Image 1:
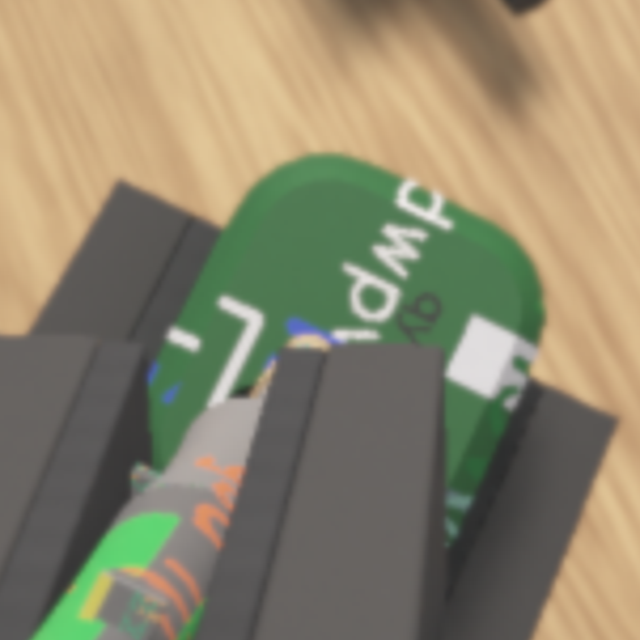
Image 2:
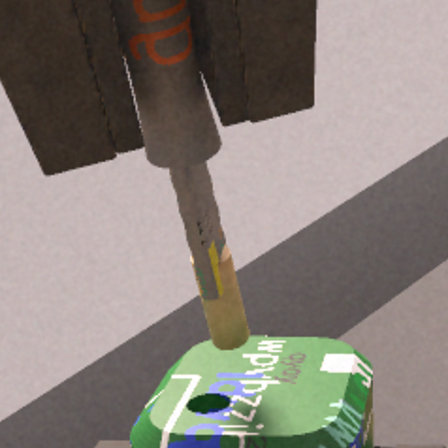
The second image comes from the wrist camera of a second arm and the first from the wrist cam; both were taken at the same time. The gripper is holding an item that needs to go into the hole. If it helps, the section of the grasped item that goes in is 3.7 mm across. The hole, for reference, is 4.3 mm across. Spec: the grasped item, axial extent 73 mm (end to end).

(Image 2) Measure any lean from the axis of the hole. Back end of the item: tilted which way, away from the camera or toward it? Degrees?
Toward the camera, 16°
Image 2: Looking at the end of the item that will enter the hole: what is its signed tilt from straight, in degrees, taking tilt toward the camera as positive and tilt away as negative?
-16°
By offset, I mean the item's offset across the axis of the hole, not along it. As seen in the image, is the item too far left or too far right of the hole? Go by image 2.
Too far right
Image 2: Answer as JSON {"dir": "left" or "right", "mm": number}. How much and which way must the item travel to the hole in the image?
{"dir": "left", "mm": 2.5}
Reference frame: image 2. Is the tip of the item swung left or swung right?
It's swung right.
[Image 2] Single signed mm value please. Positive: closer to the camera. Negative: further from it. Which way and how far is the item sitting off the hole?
-3.8
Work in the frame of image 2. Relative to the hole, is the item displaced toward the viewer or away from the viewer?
Away from the viewer
